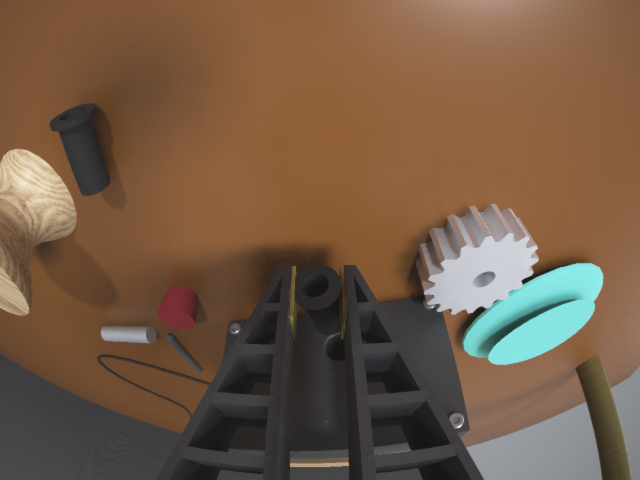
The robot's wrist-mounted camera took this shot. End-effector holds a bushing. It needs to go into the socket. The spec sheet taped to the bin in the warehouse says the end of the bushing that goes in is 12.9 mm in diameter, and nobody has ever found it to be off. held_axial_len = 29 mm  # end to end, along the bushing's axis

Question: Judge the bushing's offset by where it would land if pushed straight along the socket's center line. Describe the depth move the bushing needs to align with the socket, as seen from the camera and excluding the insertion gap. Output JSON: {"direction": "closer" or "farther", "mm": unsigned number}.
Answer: {"direction": "closer", "mm": 1}
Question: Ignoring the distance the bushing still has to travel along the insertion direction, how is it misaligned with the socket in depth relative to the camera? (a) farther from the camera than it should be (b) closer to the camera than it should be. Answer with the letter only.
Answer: a
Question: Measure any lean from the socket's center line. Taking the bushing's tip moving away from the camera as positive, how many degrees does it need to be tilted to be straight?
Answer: -4.5°
